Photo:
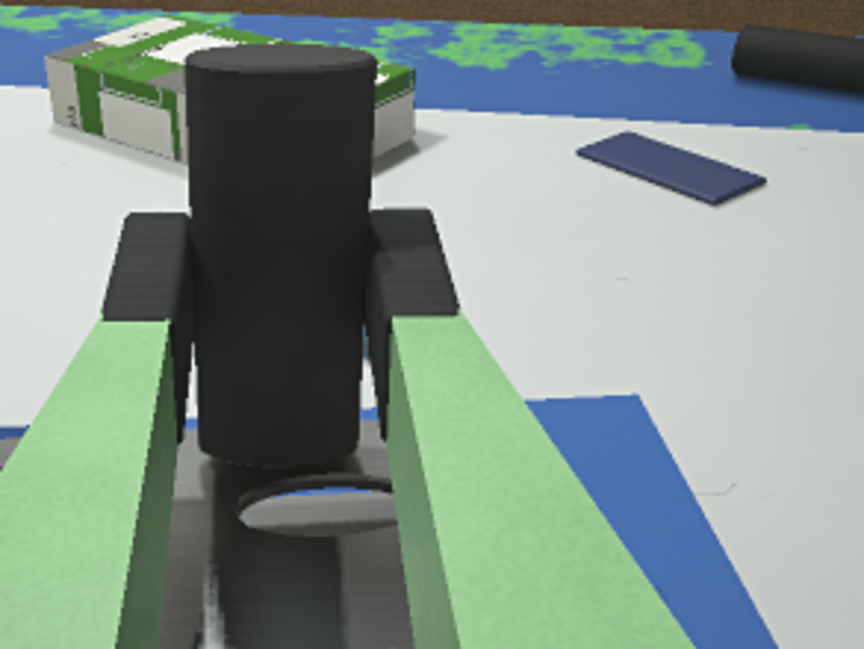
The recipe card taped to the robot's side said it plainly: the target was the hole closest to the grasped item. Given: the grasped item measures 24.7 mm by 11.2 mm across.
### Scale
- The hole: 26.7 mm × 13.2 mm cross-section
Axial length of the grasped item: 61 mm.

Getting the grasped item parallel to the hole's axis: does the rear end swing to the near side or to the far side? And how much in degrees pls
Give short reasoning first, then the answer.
Bottom at (278, 447)
50 mm back along its center line: (280, 139)
If it were straight, that would be at (265, 140)
The difference has a component of 1.7 px to the far side
At about 2.8 px/mm, that's 1.7 / 2.8 = 0.6 mm
Its rear end leans asin(0.6 / 50) = 1° that way, so its bottom points to the near side
=> near side, 1°

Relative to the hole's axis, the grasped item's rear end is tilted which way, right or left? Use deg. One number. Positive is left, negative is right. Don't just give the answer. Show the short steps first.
Bottom at (278, 447)
50 mm back along its center line: (280, 139)
If it were straight, that would be at (265, 140)
The difference has a component of 14.5 px right
At about 7.59 px/mm, that's 14.5 / 7.59 = 1.9 mm
Its rear end leans asin(1.9 / 50) = 2° that way, so its bottom points left
=> -2

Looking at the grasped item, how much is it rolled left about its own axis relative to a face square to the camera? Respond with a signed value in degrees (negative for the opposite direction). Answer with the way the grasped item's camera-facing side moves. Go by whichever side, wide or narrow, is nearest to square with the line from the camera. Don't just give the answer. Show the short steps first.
Across its bottom, its midline runs from (204, 447) to (352, 447)
Square to the camera, that would run from (204, 447) to (352, 448)
So it's rolled about 1° right
=> -1

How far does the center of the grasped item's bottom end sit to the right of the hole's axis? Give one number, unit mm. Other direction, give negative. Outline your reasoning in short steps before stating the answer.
Bottom at (278, 447), hole at (328, 504)
Gap along the axis ≈ 2.1 mm
Pushed straight in, it lands at (278, 458)
Its miss has a component of 48.1 px left
Scale that way ≈ 6.64 px/mm
Offset = 48.1 / 6.64 = 7.2 mm
=> -7.2

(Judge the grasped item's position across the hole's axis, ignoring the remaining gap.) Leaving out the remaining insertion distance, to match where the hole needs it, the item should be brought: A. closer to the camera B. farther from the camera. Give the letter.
A

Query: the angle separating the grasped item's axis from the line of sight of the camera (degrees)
54°

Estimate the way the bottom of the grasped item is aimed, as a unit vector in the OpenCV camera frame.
[0.00, 0.86, 0.51]

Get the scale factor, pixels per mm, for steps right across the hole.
6.8

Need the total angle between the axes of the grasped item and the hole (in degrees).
2°
